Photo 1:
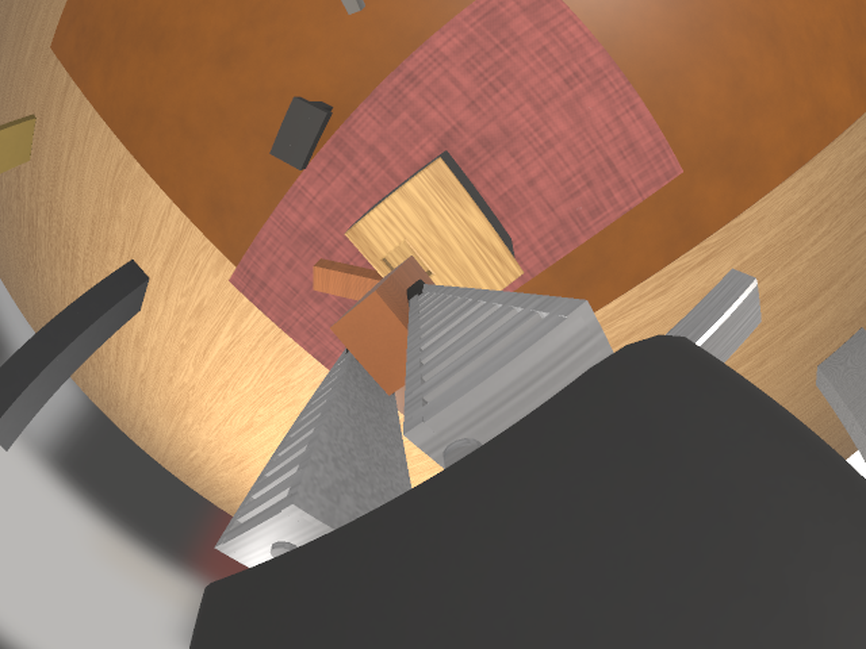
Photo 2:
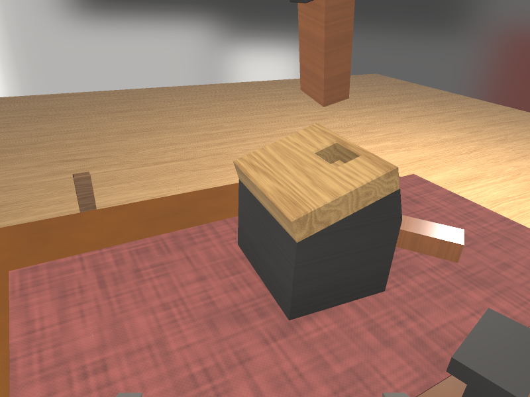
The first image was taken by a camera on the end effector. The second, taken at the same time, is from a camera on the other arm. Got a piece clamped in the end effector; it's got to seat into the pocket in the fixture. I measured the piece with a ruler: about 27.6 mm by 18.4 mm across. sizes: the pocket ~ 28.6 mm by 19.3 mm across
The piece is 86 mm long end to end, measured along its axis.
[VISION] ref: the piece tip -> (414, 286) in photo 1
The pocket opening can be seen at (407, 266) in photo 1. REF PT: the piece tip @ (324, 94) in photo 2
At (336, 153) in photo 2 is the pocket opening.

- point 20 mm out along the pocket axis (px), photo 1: (409, 274)
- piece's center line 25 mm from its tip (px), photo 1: (408, 297)
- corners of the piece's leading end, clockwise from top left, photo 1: (385, 276), (412, 254), (444, 296), (417, 316)
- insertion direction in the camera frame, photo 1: [-0.12, -0.38, 0.92]
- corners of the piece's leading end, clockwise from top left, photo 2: (300, 89), (324, 82), (349, 98), (323, 107)
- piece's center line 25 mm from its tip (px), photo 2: (324, 55)
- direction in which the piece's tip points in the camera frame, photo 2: [0.09, 0.73, 0.67]
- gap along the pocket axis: 44.1 mm
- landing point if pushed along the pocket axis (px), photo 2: (334, 153)
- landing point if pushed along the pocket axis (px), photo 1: (409, 267)

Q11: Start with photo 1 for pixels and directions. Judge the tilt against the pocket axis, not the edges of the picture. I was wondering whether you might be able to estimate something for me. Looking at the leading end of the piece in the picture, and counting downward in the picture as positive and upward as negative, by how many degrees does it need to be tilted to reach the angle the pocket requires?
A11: -5°

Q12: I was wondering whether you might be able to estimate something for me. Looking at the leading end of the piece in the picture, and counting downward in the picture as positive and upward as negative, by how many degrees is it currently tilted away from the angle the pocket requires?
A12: +5°

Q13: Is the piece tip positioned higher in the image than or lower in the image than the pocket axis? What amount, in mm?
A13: 0.1 mm lower
